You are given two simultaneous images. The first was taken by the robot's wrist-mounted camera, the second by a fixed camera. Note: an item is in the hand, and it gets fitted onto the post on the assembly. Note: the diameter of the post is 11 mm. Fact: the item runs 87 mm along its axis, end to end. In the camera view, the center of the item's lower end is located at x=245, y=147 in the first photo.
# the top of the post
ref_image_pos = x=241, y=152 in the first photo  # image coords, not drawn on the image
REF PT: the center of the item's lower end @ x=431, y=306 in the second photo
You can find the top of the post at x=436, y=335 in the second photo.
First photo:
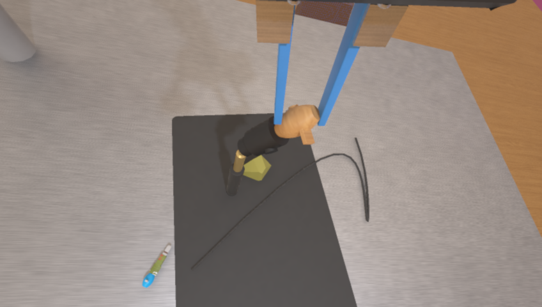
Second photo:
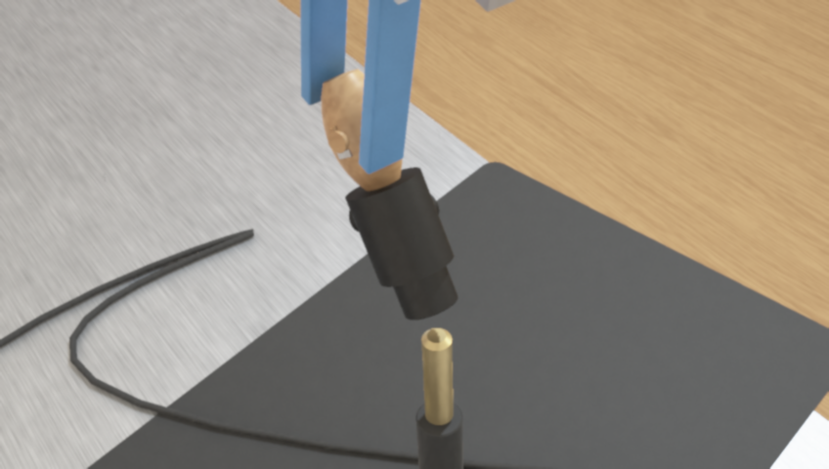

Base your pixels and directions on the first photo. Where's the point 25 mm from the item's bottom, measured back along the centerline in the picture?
x=261, y=139
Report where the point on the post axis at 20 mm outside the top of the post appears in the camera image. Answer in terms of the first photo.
x=243, y=144
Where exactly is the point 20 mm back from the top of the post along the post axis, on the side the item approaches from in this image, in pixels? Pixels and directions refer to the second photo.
x=435, y=297
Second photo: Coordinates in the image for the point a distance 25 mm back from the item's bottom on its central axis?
x=406, y=243
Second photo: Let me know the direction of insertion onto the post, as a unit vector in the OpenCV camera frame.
[0.04, 0.73, 0.68]
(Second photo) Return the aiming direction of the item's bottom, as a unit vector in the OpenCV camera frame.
[0.35, 0.90, 0.24]
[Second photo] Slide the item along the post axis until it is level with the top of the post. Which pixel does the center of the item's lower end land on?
x=432, y=332
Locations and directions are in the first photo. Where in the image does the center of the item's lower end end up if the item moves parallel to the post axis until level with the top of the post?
x=243, y=152
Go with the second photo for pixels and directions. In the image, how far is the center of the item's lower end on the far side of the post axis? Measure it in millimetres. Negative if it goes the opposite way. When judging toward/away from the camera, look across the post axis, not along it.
+1.6
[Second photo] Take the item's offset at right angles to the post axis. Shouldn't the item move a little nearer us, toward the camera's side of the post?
Yes
